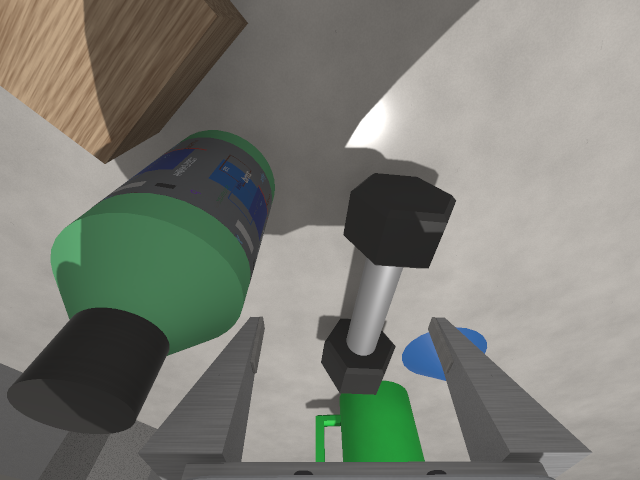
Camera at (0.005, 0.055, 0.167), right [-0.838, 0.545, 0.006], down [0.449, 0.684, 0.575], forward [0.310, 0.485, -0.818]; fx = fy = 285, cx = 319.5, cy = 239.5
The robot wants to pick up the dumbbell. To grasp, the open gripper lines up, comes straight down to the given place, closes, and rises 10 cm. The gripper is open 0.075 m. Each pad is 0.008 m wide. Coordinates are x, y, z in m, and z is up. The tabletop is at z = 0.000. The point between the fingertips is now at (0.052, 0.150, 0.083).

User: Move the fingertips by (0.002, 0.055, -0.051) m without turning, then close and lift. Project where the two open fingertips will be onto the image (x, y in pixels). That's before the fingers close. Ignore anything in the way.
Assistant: (324, 305) and (431, 306)

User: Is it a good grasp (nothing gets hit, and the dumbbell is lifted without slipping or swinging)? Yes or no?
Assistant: No
